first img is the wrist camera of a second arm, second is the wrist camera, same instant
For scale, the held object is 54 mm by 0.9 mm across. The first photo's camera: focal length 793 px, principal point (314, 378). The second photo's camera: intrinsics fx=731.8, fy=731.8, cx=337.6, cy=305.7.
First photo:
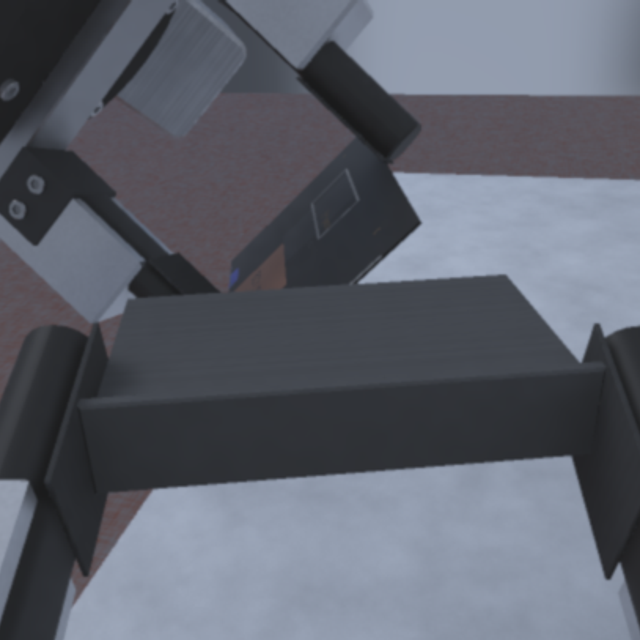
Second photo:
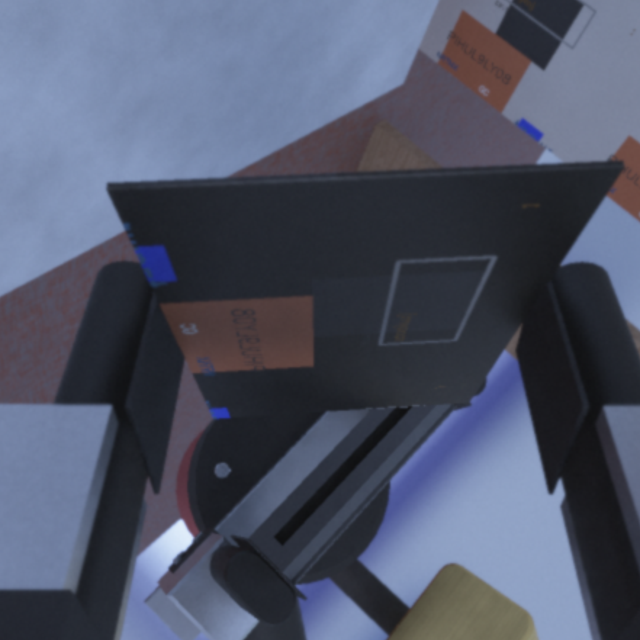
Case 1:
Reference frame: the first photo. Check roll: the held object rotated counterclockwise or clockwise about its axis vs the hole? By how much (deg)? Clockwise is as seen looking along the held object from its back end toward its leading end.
42 degrees clockwise

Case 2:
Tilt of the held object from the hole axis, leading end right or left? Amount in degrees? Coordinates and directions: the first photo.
2 degrees left

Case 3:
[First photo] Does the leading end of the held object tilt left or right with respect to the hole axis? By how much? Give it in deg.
2 degrees left

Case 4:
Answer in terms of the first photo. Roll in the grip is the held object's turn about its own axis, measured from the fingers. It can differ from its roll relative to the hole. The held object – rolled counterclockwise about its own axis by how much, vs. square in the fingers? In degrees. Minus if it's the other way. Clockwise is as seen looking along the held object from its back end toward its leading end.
4

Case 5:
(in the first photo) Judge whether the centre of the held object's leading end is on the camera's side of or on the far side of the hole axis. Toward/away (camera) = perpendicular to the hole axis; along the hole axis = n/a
Far side

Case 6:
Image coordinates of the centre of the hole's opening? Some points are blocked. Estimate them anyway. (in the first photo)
(320, 314)

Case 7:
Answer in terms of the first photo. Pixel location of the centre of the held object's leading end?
(314, 320)

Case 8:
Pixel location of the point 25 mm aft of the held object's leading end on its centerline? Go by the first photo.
(307, 273)

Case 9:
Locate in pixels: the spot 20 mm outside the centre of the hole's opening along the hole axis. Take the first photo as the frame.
(310, 272)

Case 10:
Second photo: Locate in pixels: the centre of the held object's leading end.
(342, 408)

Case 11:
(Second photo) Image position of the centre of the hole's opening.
(365, 447)

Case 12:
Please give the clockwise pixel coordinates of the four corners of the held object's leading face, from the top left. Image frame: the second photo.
(220, 414), (462, 399), (462, 403), (220, 418)

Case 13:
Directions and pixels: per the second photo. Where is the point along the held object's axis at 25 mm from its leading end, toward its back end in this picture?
(347, 369)

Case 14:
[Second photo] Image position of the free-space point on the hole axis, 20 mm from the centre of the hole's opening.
(370, 426)

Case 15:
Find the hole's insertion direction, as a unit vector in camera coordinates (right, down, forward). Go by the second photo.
[-0.01, 0.39, 0.92]

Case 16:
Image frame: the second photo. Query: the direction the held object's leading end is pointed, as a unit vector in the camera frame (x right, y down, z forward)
[-0.03, 0.41, 0.91]

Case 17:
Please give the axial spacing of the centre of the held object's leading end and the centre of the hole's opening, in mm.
14.4

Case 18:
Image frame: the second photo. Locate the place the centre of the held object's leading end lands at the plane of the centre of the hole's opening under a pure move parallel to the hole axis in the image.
(341, 425)

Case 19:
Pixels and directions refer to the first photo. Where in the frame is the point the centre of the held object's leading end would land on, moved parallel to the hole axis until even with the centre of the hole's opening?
(321, 354)

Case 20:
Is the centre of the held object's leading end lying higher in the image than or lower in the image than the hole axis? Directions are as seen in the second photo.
Higher
